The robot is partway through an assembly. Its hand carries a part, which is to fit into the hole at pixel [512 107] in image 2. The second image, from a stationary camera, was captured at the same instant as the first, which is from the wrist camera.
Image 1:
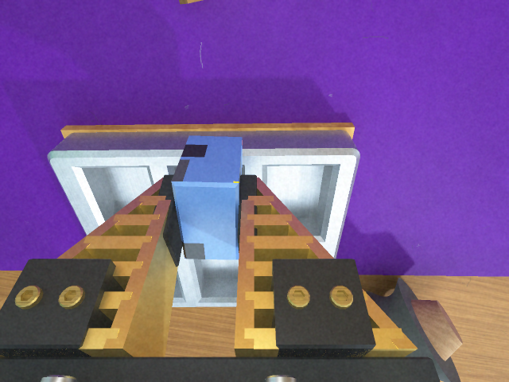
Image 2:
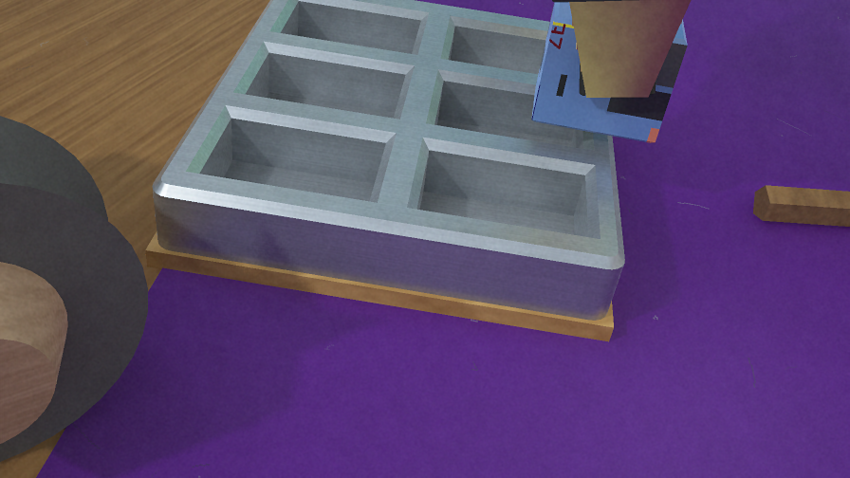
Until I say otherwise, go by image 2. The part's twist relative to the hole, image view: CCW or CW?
CW
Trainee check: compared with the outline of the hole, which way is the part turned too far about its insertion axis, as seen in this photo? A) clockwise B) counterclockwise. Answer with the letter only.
A
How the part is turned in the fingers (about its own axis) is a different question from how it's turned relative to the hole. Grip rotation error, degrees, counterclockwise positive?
-1.8°
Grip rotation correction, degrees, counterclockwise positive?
+1.8°
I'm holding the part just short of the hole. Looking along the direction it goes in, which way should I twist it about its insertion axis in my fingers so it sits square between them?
Counterclockwise
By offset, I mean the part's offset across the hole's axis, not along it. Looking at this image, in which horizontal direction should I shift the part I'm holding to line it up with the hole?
To the left.
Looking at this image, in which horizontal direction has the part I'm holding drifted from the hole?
To the right.
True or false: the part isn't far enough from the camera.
True
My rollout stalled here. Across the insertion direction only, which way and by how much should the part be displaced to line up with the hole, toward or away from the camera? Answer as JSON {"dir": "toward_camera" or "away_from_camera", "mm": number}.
{"dir": "away_from_camera", "mm": 2.6}
